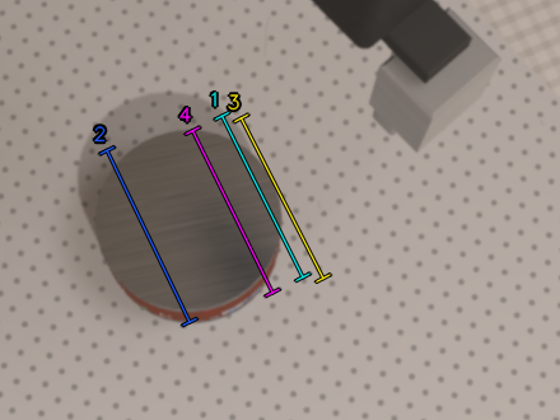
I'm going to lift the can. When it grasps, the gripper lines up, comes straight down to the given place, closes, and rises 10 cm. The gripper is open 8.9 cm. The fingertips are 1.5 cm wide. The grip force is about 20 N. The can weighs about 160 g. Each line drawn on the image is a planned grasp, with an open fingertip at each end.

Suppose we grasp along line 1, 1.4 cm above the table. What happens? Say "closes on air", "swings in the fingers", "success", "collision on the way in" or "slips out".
slips out
